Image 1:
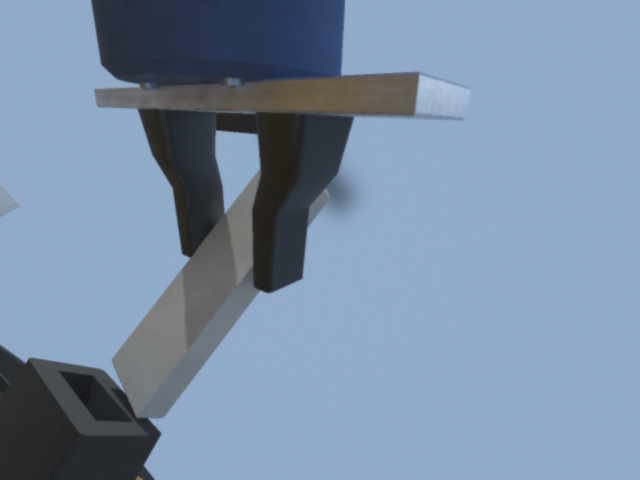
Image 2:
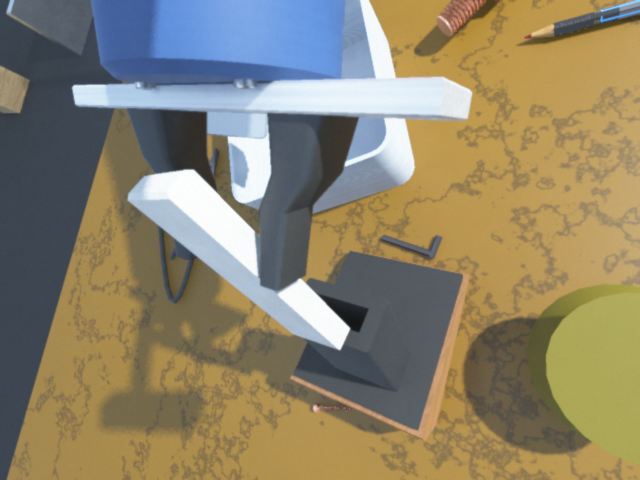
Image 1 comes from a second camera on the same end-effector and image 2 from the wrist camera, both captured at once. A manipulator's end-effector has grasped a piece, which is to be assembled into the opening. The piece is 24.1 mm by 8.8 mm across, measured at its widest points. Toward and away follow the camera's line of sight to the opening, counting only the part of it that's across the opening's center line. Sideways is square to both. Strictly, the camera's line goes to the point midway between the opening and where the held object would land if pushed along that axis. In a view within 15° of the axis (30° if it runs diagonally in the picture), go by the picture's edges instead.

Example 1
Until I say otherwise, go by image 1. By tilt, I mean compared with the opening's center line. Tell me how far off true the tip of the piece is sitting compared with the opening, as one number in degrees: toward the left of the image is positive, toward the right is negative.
6.1°
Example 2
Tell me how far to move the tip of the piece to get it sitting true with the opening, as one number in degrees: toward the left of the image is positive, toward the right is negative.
-6.1°
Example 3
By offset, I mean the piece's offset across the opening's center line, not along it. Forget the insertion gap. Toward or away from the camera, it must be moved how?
Toward the camera
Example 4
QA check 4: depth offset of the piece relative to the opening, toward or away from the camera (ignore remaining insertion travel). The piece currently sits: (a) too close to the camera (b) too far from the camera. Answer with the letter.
b
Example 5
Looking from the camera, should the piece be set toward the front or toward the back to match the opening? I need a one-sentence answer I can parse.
It should be set toward the front.
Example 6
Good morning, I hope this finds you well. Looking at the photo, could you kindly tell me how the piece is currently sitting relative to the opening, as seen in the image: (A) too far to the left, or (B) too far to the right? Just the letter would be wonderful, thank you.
B
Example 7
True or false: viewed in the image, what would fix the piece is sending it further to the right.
False
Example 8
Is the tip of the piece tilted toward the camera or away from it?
away
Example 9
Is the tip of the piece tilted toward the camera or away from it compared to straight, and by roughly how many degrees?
Away from the camera, 11.0°
